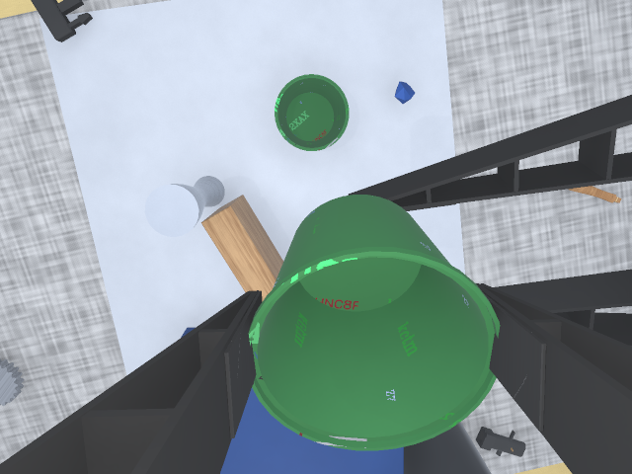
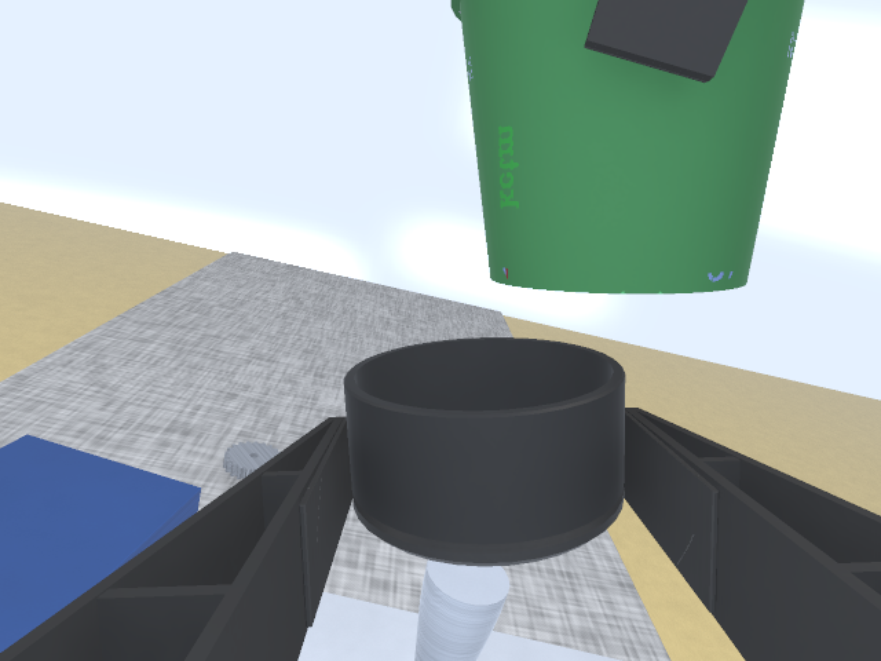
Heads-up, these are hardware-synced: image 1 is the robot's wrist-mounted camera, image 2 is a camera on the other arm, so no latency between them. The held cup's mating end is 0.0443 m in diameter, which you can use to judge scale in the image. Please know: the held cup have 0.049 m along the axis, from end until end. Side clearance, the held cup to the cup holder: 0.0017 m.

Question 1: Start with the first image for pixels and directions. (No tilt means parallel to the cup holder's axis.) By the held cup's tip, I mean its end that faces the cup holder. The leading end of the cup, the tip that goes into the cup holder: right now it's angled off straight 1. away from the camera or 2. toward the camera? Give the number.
1
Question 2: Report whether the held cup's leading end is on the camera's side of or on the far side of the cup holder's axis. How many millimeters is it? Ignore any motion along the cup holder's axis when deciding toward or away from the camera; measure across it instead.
24.3 mm to the camera's side
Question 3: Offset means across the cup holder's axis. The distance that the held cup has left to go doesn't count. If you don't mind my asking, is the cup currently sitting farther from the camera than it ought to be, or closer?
closer
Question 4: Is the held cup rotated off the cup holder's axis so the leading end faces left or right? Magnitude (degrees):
1° right
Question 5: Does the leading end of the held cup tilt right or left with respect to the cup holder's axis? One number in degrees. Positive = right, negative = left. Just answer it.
1
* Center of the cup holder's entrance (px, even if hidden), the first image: (360, 288)
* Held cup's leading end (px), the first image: (357, 257)
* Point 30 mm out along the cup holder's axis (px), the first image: (369, 342)
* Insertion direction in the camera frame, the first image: [-0.02, -0.46, 0.89]
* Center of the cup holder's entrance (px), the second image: (481, 367)
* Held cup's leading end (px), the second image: (611, 278)
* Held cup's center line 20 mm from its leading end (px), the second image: (616, 166)
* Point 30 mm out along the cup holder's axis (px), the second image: (476, 206)
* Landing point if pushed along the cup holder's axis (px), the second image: (611, 362)
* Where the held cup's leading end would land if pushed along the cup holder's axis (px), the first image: (353, 234)
